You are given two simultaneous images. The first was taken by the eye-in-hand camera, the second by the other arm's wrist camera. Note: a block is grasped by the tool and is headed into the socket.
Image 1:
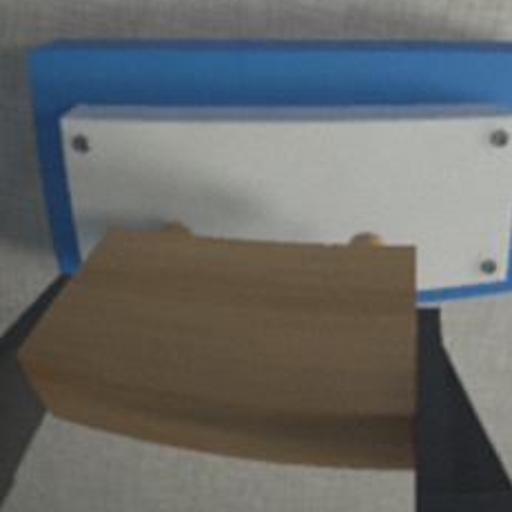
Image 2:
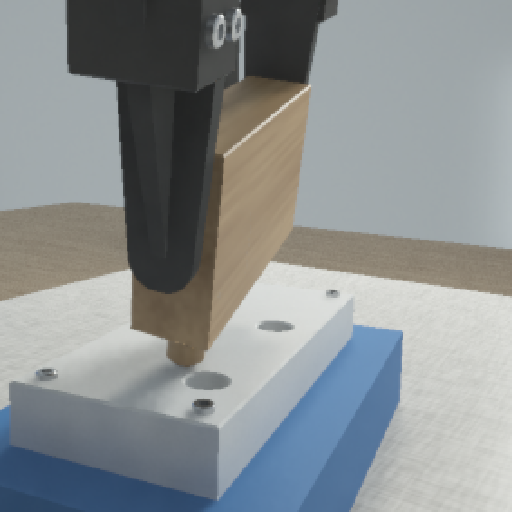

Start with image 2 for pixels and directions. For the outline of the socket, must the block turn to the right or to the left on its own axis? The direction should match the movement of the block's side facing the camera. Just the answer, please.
left
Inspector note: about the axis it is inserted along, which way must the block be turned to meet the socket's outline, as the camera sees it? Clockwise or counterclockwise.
clockwise
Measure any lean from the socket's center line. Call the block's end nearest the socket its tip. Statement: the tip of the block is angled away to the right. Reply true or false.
false
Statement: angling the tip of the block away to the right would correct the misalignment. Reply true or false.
true
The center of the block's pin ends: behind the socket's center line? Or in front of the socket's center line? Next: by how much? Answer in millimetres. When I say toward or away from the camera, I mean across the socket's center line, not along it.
behind, 10.0 mm
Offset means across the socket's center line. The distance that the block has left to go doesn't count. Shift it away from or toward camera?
Toward
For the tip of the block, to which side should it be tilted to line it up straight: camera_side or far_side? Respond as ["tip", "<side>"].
["tip", "camera_side"]
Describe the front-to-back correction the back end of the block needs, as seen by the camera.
Leaning away from the camera
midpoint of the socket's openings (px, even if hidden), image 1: (243, 263)
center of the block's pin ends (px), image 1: (269, 242)
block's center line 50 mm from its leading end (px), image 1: (206, 416)
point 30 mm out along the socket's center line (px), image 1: (238, 335)
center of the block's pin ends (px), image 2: (220, 309)
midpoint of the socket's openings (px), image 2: (244, 349)
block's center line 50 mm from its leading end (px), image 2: (237, 118)
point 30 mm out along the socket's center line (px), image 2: (248, 226)
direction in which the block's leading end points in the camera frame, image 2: [-0.06, 0.92, 0.39]
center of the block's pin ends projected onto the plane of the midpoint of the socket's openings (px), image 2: (219, 336)
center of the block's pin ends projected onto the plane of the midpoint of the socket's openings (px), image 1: (269, 228)
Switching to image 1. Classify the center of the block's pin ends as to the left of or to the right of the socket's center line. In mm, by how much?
right, 5.9 mm
